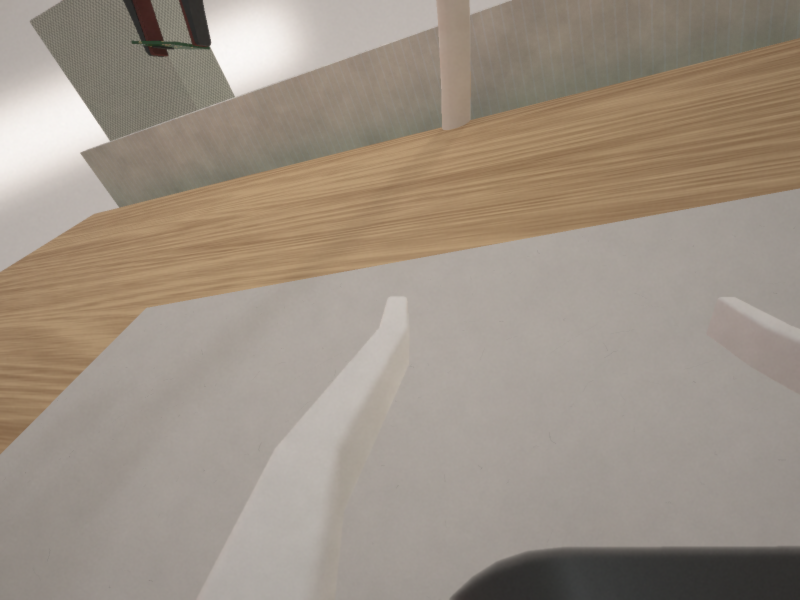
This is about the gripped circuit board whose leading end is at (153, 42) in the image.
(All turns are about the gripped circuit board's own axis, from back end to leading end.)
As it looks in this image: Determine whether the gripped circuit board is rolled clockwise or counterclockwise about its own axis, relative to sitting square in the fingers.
clockwise
